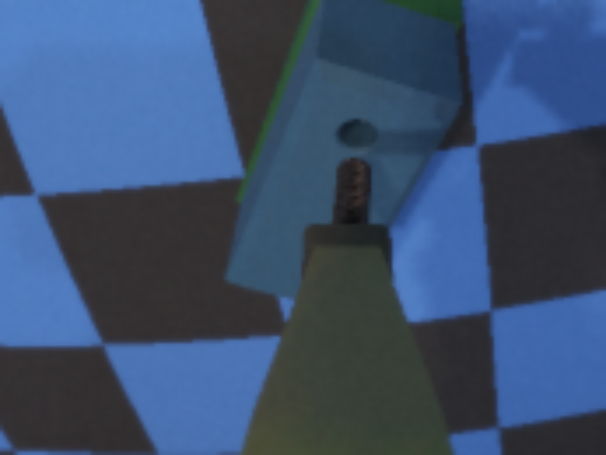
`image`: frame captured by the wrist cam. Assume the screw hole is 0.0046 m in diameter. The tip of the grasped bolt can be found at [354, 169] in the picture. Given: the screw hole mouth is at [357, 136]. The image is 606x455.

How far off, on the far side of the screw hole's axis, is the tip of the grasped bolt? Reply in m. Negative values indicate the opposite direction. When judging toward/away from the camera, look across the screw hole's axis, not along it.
0.001
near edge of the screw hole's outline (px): [358, 121]
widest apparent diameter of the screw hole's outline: 39 px
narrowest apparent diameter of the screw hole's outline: 29 px
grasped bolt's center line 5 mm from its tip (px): [352, 200]
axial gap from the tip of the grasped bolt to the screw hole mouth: 0.004 m
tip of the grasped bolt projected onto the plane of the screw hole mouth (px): [356, 143]
